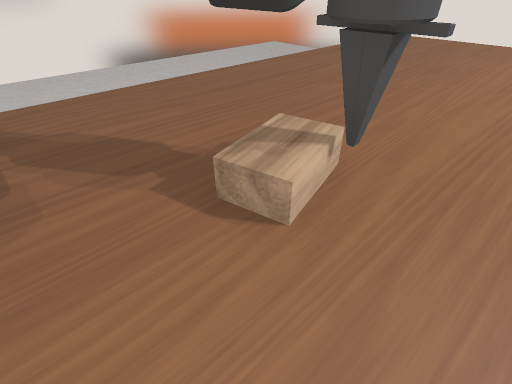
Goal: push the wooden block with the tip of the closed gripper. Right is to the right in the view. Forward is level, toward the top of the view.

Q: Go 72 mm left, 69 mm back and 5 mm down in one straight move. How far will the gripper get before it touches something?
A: About 40 mm
